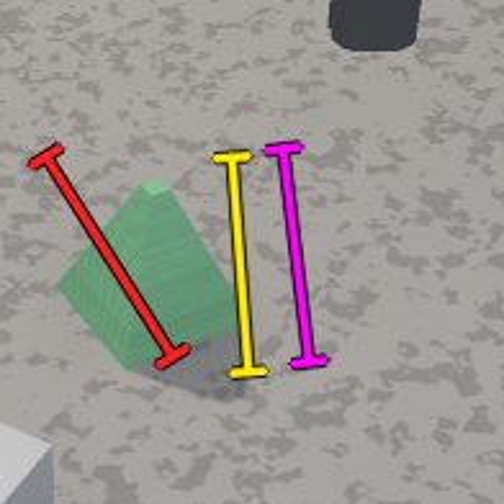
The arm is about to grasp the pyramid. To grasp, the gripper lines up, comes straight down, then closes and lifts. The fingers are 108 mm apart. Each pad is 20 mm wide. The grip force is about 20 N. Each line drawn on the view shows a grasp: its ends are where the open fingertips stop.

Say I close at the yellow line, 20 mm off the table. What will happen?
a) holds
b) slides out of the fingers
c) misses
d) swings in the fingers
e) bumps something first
b
